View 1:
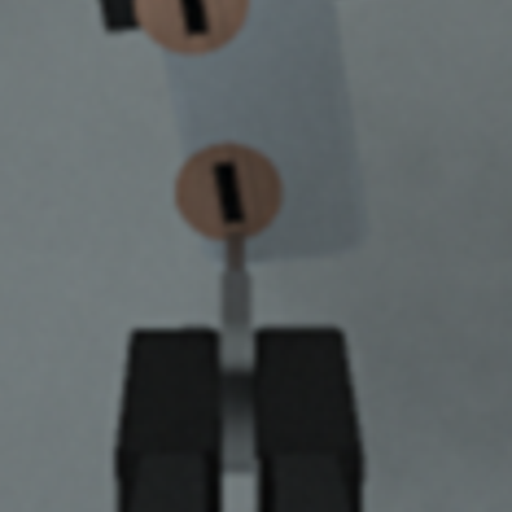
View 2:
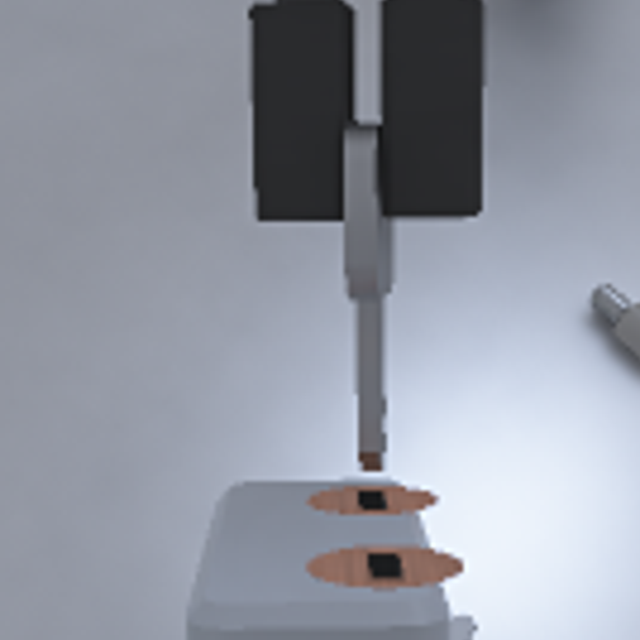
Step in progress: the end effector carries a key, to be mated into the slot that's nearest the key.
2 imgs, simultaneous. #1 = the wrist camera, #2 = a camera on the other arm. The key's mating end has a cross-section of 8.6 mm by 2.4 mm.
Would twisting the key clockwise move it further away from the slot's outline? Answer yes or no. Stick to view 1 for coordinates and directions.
Yes

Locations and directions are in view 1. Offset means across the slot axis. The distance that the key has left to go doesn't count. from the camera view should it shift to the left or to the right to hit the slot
to the left

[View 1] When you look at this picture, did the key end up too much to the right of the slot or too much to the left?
right

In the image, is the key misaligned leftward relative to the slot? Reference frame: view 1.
No

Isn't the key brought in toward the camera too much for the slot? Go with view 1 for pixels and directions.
No

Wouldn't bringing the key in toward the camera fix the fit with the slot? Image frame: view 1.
Yes

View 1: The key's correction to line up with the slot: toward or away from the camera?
Toward
